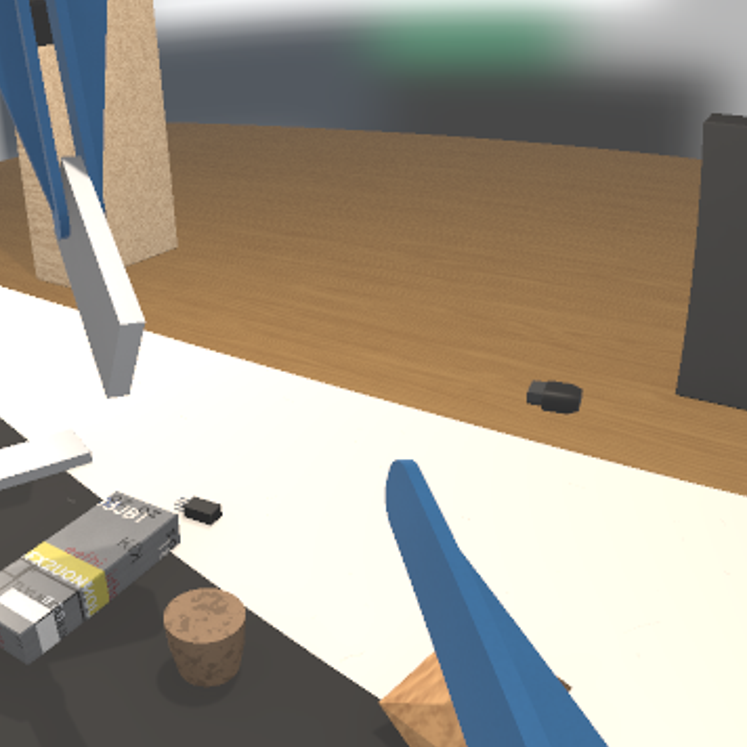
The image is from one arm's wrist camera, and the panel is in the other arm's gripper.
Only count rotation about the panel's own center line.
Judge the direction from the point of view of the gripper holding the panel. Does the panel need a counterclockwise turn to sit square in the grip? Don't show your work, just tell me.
No

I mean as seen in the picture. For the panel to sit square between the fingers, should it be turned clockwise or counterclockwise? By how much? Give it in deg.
Counterclockwise, 7°

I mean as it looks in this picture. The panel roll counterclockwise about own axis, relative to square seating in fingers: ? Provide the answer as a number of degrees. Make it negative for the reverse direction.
-7

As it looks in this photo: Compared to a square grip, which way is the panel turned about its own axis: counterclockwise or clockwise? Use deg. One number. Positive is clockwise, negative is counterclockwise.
7
